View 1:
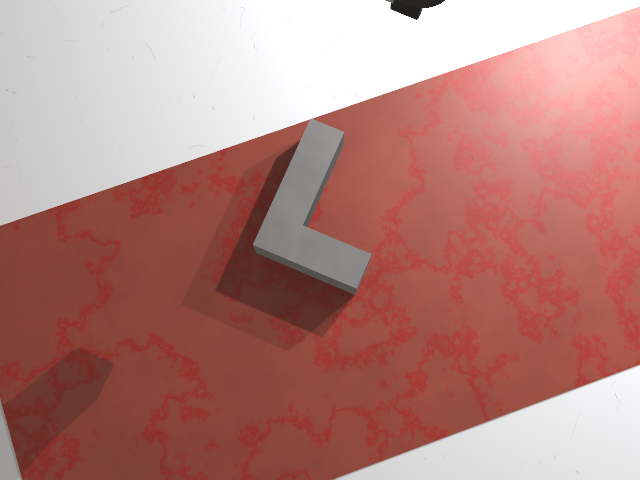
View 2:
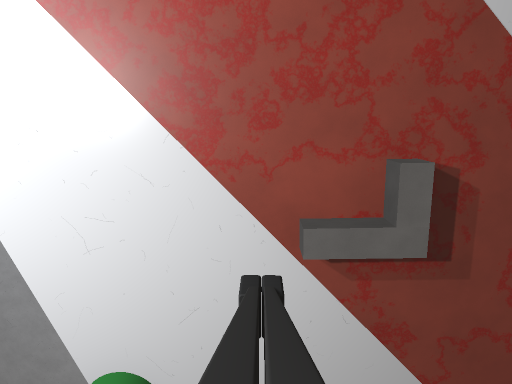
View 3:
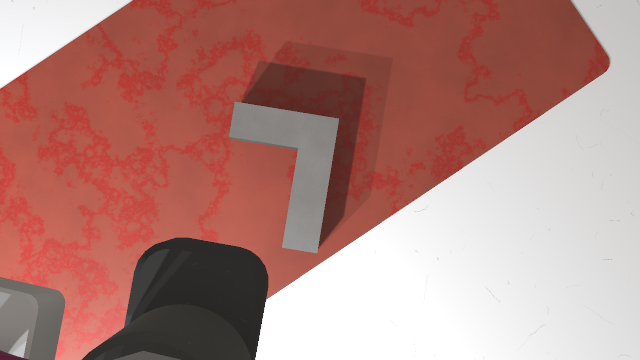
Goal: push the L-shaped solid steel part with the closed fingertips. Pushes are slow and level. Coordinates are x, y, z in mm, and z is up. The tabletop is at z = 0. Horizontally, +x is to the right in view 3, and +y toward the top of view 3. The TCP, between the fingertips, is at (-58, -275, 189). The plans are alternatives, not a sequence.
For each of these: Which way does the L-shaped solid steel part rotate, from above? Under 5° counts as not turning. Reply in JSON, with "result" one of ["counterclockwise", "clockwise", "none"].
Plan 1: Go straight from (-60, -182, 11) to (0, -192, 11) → {"result": "counterclockwise"}
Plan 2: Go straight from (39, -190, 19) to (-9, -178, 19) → {"result": "none"}
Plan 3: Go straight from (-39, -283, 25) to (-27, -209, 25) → {"result": "none"}
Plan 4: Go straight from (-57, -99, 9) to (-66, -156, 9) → {"result": "counterclockwise"}
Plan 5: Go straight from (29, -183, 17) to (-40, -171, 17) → {"result": "none"}
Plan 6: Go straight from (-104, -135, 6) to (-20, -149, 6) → {"result": "clockwise"}
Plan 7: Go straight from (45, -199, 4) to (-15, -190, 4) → {"result": "clockwise"}
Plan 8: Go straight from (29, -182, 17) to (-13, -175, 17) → {"result": "none"}
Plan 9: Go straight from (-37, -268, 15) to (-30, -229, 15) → {"result": "none"}
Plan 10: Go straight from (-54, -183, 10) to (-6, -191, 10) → {"result": "counterclockwise"}
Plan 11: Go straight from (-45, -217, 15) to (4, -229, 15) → {"result": "counterclockwise"}
